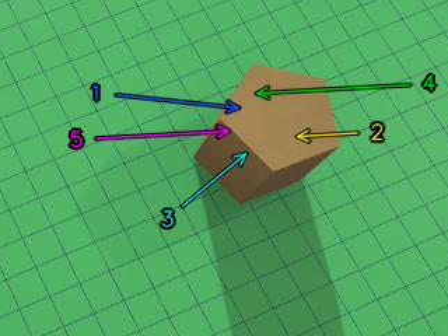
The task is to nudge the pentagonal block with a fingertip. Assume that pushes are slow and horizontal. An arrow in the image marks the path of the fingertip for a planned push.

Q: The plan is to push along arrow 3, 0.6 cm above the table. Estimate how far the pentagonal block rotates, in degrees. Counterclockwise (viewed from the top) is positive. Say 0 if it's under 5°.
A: 0
